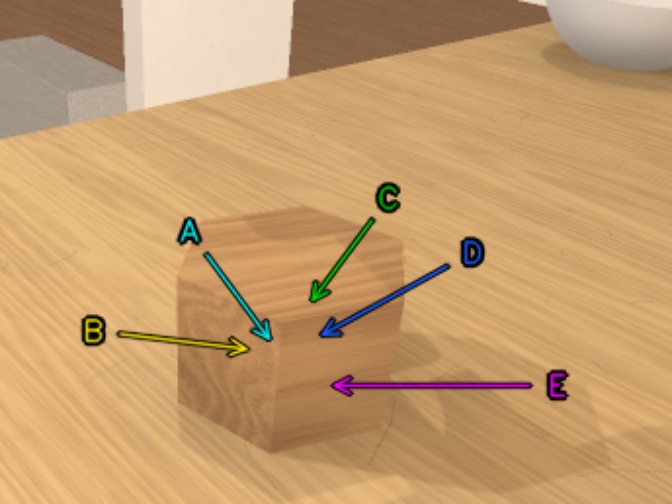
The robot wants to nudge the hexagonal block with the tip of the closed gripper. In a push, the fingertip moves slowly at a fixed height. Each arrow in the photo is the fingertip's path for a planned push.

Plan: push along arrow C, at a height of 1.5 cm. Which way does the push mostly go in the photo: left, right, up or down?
down

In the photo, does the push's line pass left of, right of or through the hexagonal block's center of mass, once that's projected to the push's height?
Through it

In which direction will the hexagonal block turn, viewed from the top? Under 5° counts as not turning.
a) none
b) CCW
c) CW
a
